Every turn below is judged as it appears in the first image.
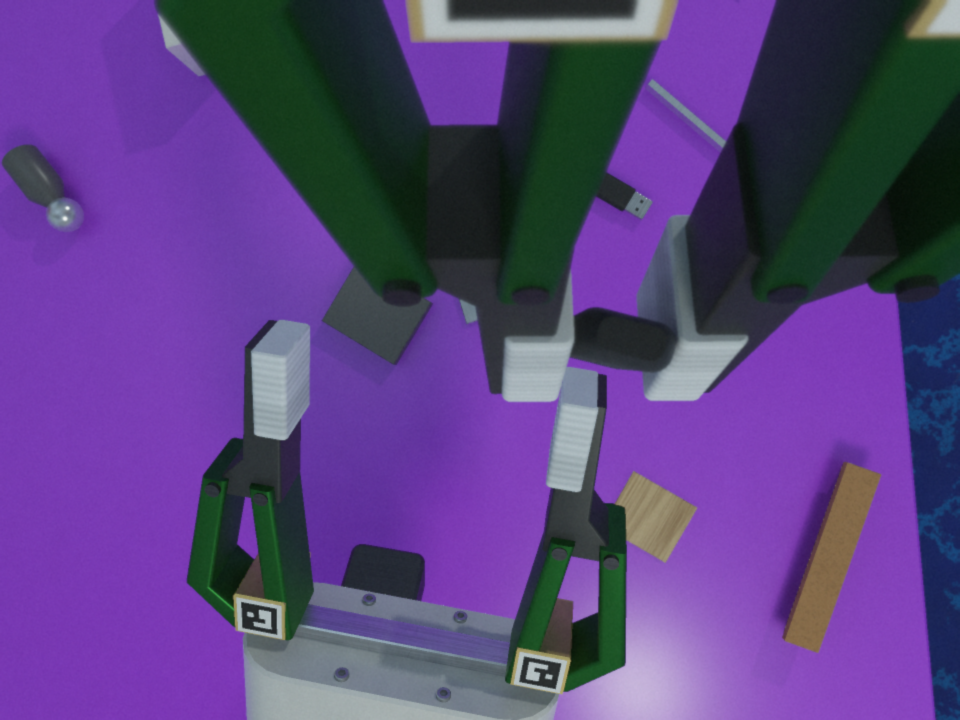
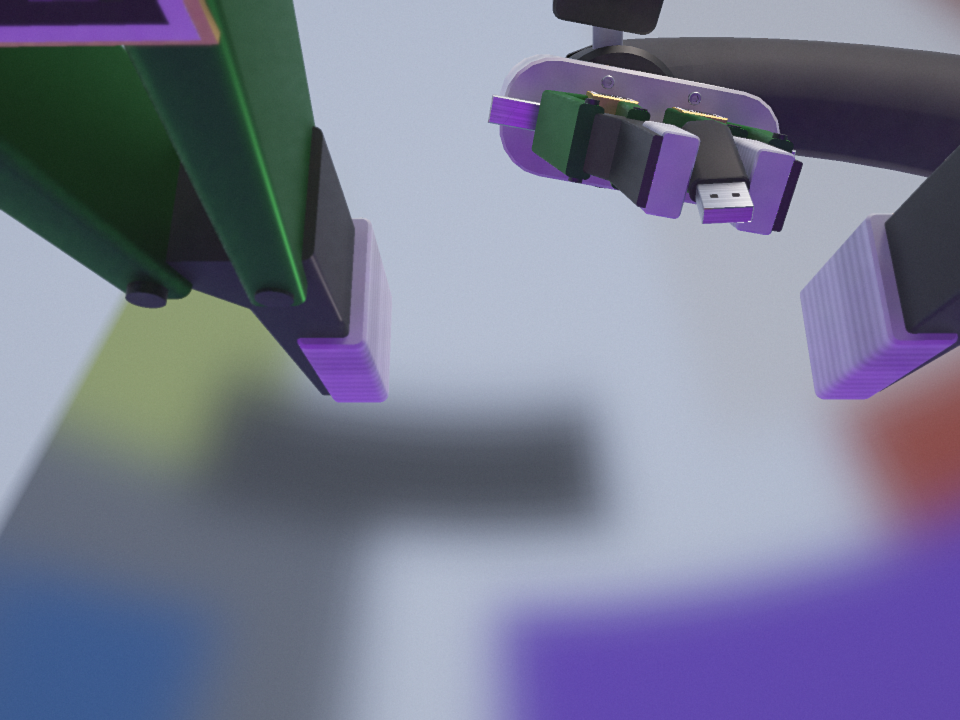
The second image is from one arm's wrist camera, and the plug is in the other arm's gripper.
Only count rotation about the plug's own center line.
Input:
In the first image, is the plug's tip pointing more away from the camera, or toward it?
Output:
Away

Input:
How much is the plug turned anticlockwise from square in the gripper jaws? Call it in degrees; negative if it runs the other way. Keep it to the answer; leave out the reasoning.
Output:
-15
